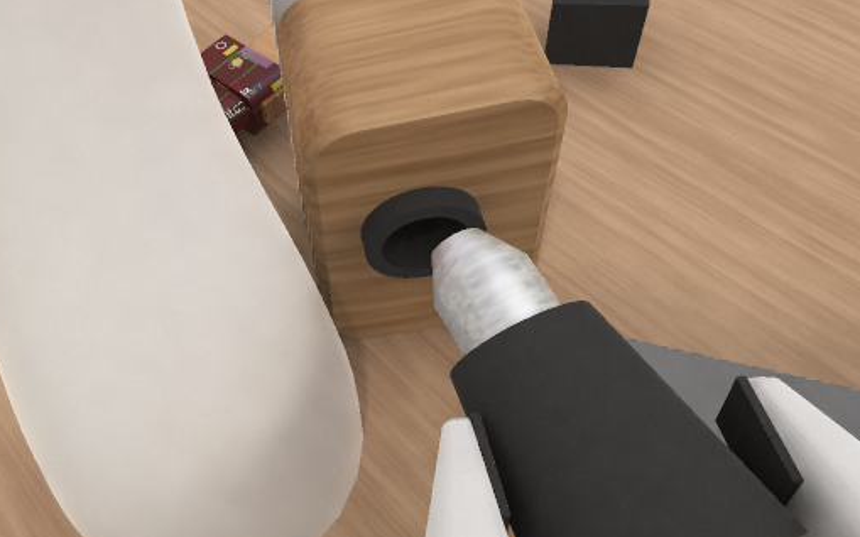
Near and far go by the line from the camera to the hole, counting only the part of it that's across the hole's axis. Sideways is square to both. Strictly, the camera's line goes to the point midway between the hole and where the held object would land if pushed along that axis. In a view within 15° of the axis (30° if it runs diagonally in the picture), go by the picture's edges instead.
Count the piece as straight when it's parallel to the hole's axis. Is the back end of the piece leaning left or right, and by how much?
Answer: Right, 14.1°
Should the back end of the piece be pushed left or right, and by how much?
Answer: Left, 14.1°
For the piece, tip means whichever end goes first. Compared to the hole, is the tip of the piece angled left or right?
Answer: Left.
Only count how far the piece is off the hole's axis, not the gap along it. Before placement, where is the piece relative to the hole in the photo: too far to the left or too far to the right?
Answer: It's too far to the right.
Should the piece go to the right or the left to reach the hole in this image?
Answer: The left
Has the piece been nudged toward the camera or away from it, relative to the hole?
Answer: Toward it
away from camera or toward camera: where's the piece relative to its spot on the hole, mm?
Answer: toward camera, 20 mm
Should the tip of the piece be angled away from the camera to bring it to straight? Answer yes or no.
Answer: yes
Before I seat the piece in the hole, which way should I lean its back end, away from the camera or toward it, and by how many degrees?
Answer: Toward the camera, by 13.5 degrees.
